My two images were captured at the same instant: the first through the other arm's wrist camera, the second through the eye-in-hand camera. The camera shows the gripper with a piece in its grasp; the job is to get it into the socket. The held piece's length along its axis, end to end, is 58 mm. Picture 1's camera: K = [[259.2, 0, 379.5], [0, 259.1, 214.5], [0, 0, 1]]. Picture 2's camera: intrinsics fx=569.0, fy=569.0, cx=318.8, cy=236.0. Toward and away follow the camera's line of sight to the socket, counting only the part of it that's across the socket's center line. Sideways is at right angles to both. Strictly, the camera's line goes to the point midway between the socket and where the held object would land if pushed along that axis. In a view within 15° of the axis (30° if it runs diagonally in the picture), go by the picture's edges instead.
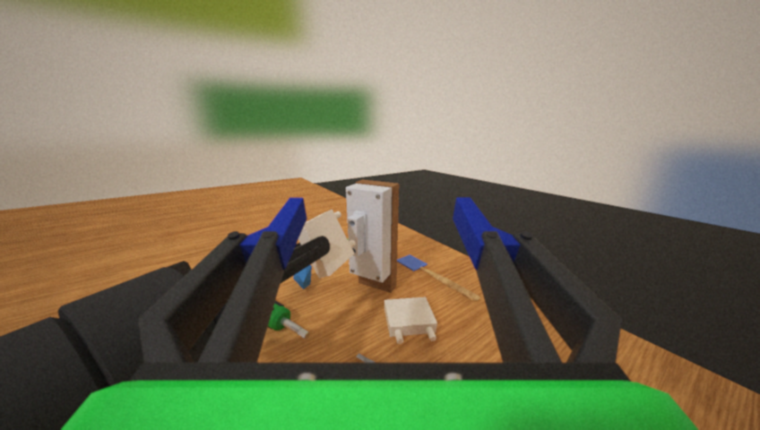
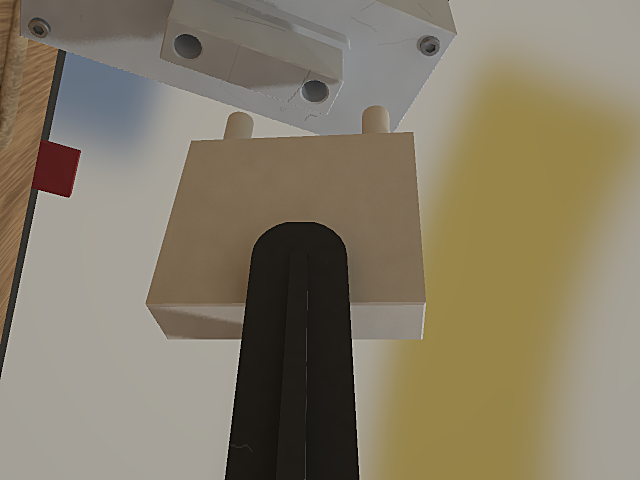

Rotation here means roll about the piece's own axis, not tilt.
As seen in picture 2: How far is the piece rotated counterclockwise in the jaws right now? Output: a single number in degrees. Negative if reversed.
5
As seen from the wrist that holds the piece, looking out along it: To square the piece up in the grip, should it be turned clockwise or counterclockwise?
Clockwise
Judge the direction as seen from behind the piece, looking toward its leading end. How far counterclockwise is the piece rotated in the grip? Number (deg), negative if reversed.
5
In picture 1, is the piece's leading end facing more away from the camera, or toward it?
Away
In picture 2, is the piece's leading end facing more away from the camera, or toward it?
Away
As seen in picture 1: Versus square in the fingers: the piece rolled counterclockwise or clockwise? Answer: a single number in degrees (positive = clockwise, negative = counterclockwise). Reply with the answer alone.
-5
